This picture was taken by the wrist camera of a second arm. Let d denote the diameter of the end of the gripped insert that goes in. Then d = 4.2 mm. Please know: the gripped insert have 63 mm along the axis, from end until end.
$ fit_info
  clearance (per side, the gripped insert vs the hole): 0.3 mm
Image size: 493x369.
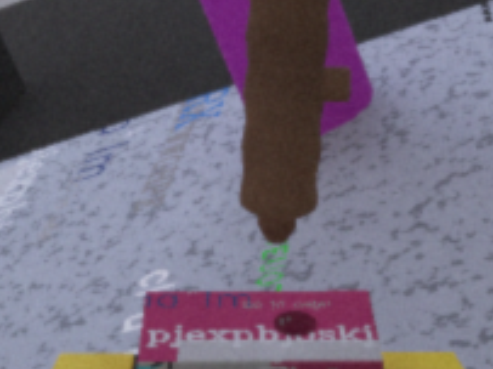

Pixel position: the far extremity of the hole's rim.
(295, 310)

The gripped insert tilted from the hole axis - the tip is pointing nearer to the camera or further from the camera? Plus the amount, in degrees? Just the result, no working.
Further, 1°

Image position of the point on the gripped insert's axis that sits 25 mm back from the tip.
(288, 20)

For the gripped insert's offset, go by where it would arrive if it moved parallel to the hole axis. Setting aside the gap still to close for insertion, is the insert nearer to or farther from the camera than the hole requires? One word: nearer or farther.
farther

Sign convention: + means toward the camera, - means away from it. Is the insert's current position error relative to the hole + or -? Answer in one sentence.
The error is -.

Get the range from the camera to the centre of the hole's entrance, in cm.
12.8 cm

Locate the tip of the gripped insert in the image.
(276, 237)

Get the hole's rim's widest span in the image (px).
44 px

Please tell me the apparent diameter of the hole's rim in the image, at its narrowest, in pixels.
26 px

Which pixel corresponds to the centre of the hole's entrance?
(295, 323)

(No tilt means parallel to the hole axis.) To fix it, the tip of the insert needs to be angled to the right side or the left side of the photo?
It needs to be angled to the right side.

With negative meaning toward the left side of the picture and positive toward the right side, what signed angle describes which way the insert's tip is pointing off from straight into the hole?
-2°

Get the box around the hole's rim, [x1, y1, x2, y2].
[273, 310, 317, 336]

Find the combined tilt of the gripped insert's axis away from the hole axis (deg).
2°
